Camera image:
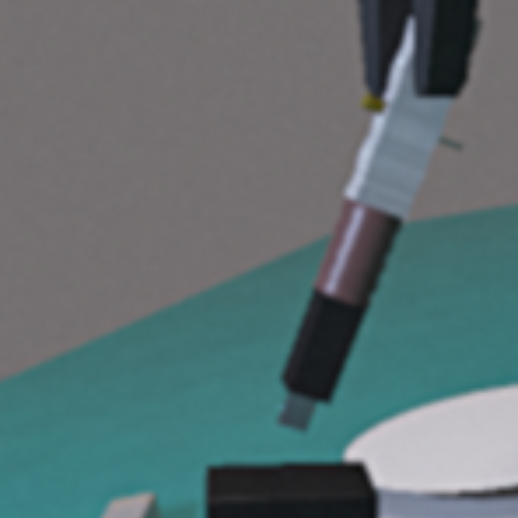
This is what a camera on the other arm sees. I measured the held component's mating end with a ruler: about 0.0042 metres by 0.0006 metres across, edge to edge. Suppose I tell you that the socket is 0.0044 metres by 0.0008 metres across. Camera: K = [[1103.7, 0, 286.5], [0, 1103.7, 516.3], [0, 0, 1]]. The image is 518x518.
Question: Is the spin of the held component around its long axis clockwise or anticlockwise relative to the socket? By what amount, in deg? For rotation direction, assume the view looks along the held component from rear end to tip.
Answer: Can't tell exactly from this view: somewhere between 36° clockwise and 14° anticlockwise. I'd look again from closer, or from another side.

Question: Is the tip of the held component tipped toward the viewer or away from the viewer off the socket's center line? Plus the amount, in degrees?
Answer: 0°

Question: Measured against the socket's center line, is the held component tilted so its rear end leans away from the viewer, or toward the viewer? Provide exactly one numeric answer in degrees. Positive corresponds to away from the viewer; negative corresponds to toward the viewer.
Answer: 0

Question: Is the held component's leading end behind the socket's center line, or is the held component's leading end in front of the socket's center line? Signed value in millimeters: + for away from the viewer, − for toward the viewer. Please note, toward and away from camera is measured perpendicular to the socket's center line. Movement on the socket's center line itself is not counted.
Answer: 1

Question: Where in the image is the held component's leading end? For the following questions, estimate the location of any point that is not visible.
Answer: (290, 427)

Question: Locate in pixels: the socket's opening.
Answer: (285, 472)

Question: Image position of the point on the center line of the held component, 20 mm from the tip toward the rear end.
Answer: (347, 280)

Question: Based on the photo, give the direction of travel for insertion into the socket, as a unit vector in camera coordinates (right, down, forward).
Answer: [0.01, 0.94, 0.35]

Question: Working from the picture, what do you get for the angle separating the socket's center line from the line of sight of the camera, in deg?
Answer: 72

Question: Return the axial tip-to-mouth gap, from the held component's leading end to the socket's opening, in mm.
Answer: 6

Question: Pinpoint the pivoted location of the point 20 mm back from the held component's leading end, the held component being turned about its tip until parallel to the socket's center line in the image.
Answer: (288, 270)

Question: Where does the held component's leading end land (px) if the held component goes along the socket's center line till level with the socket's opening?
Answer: (291, 470)
